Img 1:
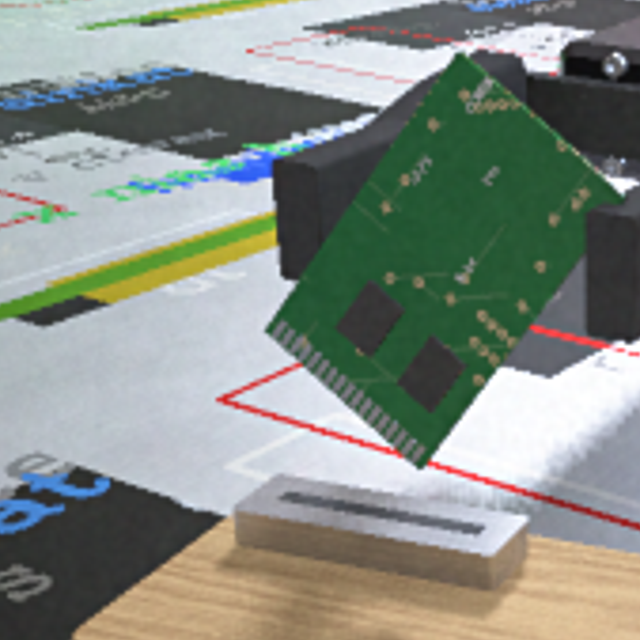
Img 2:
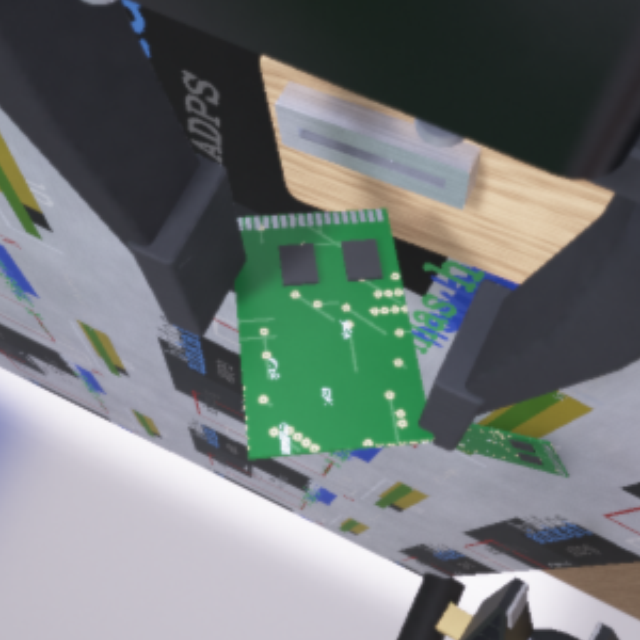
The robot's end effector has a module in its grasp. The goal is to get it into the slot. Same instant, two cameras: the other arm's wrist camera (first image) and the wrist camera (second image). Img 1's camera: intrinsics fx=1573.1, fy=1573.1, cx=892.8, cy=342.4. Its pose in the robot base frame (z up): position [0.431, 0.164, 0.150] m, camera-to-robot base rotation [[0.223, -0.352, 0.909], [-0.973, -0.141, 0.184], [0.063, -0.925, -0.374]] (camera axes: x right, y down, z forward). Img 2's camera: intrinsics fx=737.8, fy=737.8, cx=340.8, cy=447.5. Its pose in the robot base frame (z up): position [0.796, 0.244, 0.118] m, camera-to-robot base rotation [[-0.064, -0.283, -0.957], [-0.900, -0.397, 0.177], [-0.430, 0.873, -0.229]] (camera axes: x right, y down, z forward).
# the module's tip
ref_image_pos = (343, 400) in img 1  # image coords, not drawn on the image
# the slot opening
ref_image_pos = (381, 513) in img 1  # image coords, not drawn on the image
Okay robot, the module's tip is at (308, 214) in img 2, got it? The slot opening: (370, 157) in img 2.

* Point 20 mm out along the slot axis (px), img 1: (374, 407)
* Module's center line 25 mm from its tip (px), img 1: (422, 289)
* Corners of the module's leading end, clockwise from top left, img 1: (263, 331), (269, 329), (423, 469), (418, 471)
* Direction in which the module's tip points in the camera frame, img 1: [-0.62, 0.74, 0.27]
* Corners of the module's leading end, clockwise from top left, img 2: (229, 217), (386, 207), (385, 212), (229, 222)
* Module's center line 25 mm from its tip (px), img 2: (321, 302)
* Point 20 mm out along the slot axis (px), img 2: (333, 225)
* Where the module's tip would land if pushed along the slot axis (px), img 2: (346, 146)
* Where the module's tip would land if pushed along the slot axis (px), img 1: (351, 505)
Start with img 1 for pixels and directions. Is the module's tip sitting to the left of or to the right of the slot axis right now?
Left
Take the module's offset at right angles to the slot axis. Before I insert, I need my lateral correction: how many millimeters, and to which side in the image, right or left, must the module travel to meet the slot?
4.8 mm, right
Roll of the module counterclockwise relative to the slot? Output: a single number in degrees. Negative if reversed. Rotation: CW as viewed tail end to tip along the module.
-4.7
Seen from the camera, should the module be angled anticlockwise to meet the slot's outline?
Yes
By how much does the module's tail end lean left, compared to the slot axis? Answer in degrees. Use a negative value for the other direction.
-33.1
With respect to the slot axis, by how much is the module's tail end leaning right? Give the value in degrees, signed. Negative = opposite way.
33.1
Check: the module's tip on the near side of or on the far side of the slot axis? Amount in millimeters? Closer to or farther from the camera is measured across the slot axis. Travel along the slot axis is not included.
3.9 mm to the far side
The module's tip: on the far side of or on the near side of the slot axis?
Far side
